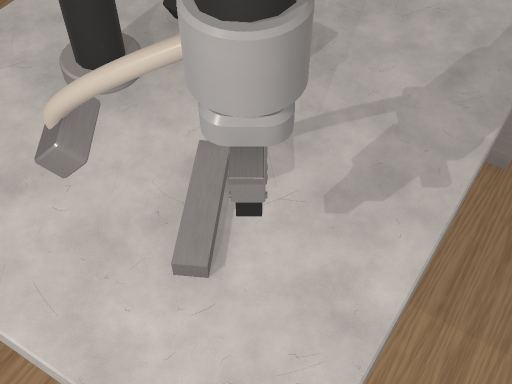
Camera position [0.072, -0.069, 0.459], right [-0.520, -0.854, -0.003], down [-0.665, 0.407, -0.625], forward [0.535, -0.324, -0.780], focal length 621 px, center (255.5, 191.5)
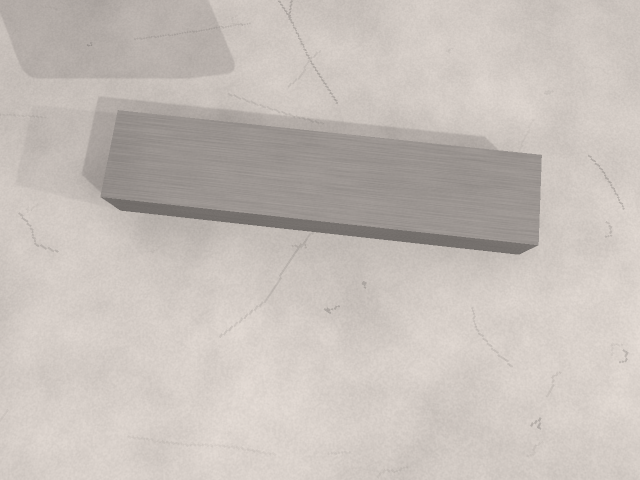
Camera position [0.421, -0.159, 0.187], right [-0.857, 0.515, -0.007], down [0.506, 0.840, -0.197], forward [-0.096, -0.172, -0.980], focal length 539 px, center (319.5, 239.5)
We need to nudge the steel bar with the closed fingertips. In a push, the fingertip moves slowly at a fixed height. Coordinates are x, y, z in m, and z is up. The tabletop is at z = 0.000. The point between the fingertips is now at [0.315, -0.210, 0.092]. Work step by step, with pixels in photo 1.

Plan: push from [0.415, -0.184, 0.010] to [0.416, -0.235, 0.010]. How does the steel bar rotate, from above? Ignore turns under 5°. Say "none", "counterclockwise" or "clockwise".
Center of mass: [203, 204]
Path: [170, 198] to [218, 175]
Looking along the push, its line passes 0.022 m left of the center of mass.
Pushing on the left turns it clockwise.
Answer: clockwise
